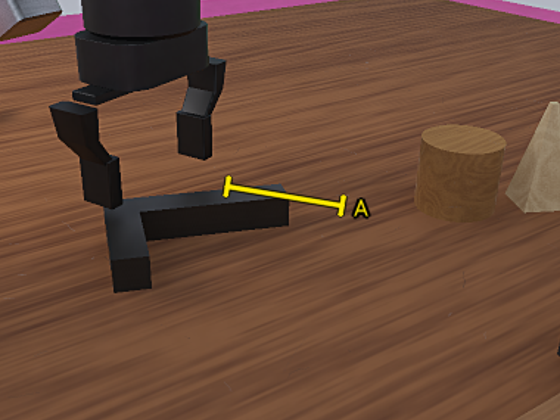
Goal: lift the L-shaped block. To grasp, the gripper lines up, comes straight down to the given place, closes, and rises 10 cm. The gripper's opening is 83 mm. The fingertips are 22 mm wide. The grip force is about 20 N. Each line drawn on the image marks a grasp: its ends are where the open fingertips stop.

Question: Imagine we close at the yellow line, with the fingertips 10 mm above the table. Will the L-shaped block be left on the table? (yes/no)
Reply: yes
